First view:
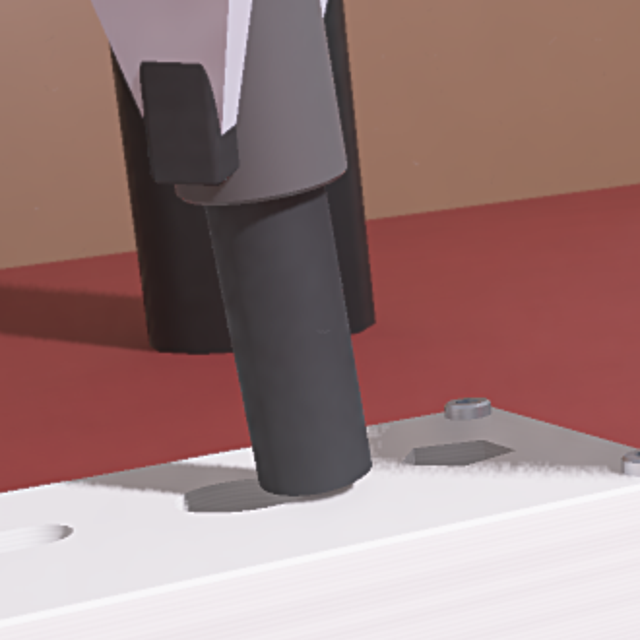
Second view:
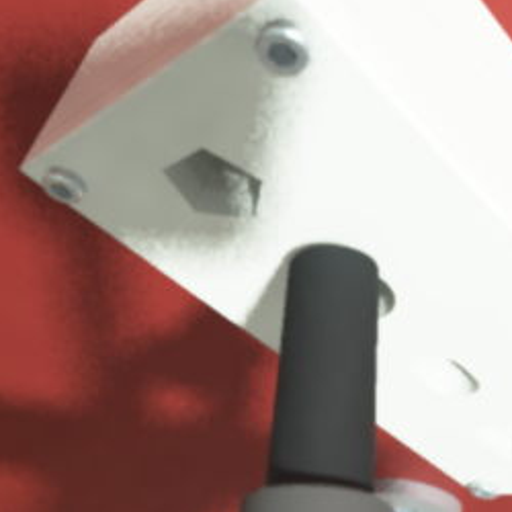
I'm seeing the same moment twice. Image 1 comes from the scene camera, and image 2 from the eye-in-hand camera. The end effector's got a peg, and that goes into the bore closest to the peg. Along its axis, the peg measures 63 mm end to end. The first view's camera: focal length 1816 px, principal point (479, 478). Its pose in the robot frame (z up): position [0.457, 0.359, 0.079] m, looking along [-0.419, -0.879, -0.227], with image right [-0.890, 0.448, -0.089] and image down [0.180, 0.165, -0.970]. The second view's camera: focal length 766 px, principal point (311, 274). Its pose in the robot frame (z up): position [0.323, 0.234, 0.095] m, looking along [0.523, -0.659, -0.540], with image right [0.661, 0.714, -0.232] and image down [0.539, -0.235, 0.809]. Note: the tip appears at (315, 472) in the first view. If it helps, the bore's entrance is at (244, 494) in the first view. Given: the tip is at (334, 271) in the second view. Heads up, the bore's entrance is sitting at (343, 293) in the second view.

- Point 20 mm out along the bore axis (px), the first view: (223, 328)
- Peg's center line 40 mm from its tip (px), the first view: (254, 137)
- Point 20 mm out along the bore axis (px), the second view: (314, 406)
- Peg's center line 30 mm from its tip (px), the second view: (321, 468)
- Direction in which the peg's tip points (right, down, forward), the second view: [0.07, -0.83, 0.55]
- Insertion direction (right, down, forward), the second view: [0.23, -0.81, 0.54]
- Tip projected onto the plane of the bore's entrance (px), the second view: (337, 259)
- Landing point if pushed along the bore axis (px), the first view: (317, 490)
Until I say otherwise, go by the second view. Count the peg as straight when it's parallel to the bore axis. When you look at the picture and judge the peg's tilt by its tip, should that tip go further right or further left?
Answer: The tip should go further right.
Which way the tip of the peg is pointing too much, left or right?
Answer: It points too much to the left.
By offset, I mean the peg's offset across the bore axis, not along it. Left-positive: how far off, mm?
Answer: 2.3 mm
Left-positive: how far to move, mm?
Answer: -2.3 mm
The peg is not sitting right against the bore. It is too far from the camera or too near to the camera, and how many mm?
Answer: Too near to the camera, by 8.7 mm.
